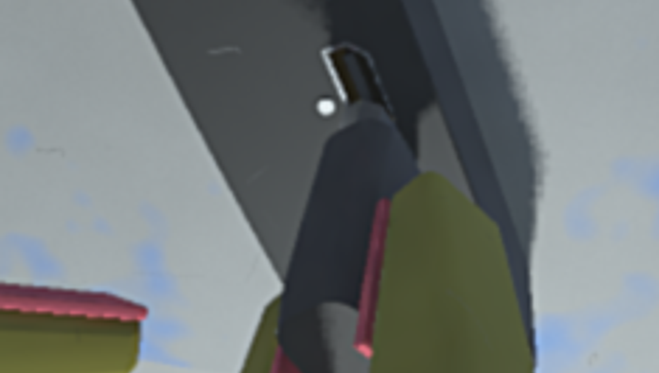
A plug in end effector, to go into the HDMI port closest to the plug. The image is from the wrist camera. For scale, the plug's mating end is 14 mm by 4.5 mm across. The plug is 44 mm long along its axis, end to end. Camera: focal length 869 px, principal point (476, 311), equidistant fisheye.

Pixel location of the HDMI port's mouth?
(363, 93)
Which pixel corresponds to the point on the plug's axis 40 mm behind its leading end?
(352, 335)
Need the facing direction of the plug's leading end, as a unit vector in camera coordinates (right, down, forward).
[0.00, -0.63, 0.77]
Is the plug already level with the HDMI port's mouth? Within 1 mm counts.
yes
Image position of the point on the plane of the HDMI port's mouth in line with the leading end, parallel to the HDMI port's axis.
(386, 140)
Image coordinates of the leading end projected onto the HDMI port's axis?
(362, 94)
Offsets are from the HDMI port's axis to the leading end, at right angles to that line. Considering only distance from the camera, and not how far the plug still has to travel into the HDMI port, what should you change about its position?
Move it closer to the camera
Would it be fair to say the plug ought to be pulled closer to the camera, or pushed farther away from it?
pulled
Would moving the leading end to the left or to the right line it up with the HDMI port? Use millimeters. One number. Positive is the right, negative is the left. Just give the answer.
-4.4
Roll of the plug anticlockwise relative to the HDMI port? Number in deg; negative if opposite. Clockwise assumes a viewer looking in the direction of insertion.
10
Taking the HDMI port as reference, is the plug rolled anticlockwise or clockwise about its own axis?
anticlockwise
